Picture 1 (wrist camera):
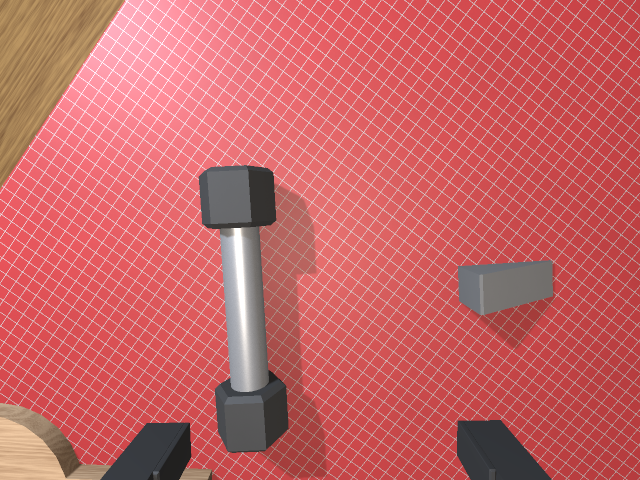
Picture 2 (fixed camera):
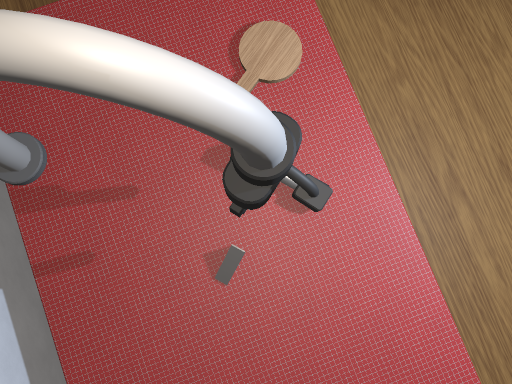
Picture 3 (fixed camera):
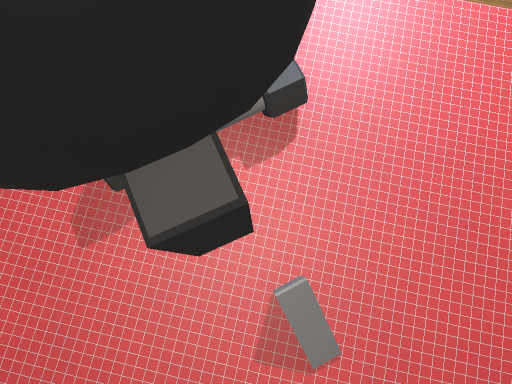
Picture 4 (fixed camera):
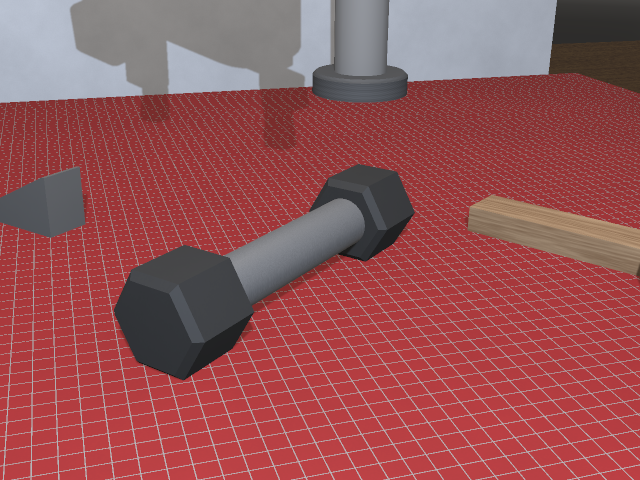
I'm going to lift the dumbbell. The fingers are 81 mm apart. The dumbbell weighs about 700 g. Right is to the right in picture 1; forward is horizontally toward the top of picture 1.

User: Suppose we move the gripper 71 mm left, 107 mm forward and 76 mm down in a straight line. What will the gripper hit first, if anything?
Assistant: Nothing
